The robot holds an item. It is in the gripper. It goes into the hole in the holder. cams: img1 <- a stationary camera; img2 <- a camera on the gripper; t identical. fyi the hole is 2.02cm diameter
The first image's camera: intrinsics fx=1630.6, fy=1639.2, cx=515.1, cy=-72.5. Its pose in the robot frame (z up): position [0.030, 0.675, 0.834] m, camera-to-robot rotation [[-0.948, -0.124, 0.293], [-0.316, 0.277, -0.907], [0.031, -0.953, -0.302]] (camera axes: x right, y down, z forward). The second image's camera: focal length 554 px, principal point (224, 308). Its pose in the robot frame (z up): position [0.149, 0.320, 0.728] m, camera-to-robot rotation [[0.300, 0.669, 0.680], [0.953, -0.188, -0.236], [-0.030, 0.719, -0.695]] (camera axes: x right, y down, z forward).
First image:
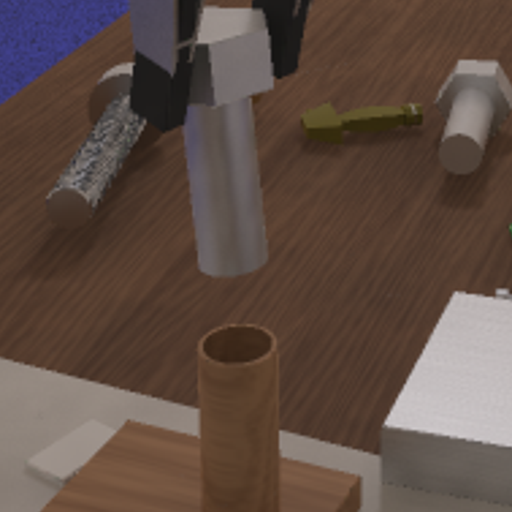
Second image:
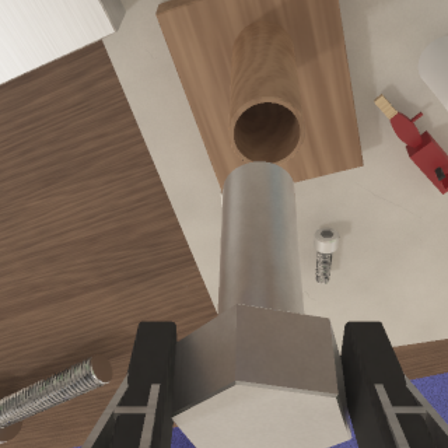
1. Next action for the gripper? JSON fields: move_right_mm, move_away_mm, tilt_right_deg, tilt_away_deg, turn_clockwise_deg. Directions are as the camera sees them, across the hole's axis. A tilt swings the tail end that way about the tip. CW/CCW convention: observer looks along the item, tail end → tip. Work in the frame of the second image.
{"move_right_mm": 2.9, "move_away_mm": -3.4, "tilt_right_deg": 0, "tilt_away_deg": -6, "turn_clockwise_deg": 0}

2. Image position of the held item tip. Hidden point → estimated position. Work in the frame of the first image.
(233, 261)

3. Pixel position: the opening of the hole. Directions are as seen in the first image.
(237, 344)

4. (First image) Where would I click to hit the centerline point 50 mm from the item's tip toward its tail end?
(215, 97)

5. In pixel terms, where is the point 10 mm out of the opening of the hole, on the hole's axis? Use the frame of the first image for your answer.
(237, 314)

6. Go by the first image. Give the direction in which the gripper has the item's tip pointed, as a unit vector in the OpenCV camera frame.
[0.06, 0.97, 0.24]

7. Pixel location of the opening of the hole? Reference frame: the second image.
(266, 134)

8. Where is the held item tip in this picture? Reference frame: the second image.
(258, 190)

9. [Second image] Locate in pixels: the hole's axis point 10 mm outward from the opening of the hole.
(267, 151)

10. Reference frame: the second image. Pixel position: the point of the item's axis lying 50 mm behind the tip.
(261, 340)

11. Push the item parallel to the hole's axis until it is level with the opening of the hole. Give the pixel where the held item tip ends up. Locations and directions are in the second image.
(257, 145)

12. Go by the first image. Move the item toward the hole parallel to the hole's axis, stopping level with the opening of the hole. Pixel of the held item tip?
(235, 336)

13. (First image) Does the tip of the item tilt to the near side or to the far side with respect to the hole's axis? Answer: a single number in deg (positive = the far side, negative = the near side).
-5
